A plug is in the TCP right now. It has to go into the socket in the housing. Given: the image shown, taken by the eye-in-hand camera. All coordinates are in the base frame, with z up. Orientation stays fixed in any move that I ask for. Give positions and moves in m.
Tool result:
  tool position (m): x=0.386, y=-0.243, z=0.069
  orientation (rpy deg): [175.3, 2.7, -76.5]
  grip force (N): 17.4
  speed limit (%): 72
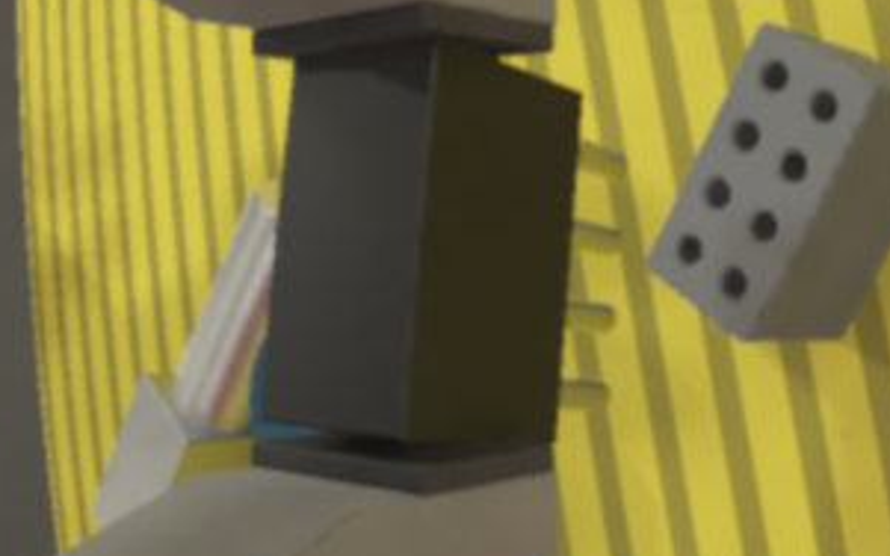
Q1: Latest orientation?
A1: [175.3, 2.7, -76.5]
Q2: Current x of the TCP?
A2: 0.386
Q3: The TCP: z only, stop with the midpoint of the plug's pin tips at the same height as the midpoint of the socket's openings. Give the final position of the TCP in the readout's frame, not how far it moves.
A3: x=0.386, y=-0.243, z=0.042
